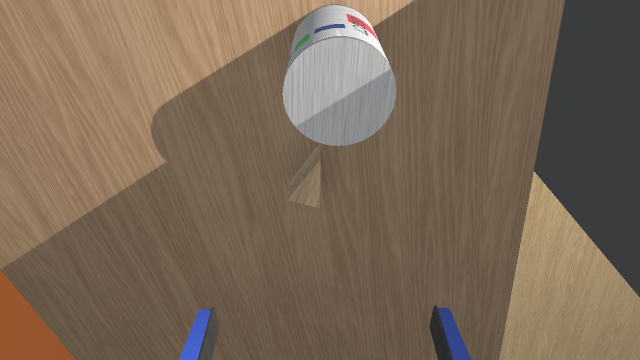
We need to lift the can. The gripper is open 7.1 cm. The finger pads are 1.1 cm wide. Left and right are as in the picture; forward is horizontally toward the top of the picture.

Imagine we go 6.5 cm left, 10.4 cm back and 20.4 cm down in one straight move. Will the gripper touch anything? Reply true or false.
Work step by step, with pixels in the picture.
Path of the gripper's tip: (324, 316) to (250, 200)
Height above the table: 27.2 cm to 6.8 cm
Nothing is in the way.
Answer: false
